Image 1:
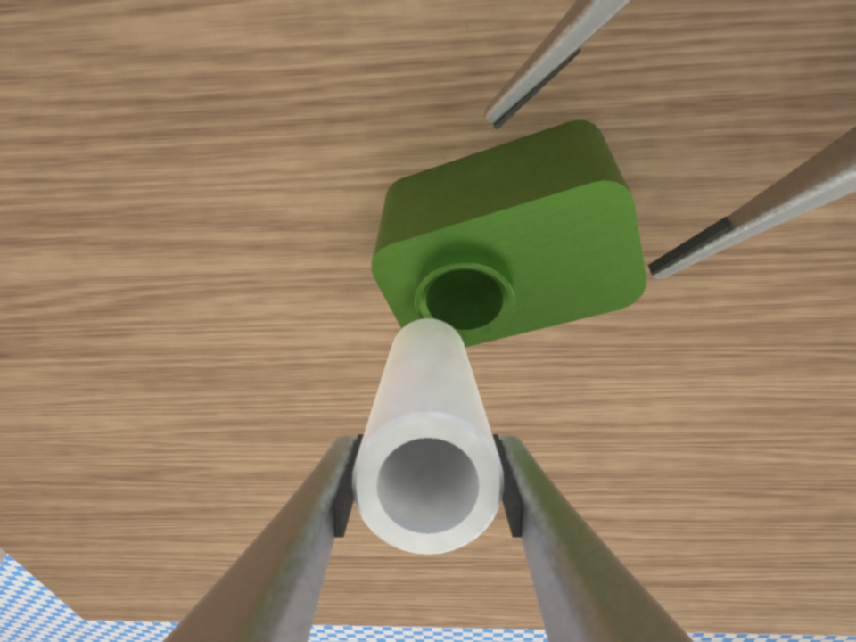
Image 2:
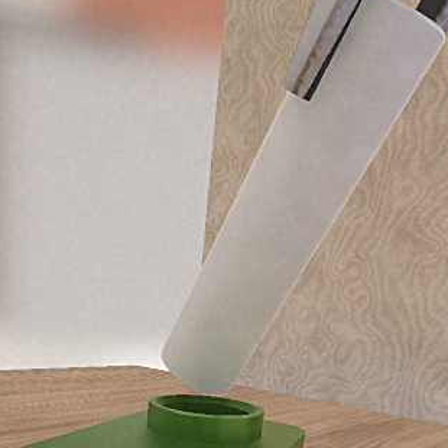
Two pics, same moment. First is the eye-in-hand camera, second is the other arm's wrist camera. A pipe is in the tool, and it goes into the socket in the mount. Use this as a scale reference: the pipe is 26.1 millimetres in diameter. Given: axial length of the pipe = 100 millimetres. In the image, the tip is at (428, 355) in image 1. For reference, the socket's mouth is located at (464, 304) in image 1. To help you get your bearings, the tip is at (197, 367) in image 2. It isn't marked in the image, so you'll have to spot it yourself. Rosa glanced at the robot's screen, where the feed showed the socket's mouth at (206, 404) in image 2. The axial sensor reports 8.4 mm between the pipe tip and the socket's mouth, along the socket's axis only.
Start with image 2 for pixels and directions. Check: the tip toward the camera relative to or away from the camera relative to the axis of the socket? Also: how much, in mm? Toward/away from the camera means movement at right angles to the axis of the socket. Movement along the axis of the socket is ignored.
20.0 mm away

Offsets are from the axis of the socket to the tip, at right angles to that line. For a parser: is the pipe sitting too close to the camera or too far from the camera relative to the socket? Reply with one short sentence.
It is too far from the camera.

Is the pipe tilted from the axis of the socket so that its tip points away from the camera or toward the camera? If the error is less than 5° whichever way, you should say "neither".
away

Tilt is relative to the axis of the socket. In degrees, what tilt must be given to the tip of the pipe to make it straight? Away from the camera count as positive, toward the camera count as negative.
-24°
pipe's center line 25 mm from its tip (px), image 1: (428, 373)
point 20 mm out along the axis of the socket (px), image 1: (464, 345)
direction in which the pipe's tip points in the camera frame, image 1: [0.00, -0.16, 0.99]
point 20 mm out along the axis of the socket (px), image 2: (212, 336)
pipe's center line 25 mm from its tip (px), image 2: (232, 303)
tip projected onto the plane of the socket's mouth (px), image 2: (195, 392)
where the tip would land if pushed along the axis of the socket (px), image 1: (429, 339)

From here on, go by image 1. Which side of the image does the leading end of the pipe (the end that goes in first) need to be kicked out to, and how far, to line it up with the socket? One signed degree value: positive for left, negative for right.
-2°

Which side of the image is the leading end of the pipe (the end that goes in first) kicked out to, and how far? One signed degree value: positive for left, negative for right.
2°

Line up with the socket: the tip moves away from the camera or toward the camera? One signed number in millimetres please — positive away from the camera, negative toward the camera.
-16.4

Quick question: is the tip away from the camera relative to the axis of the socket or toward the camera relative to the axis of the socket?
away
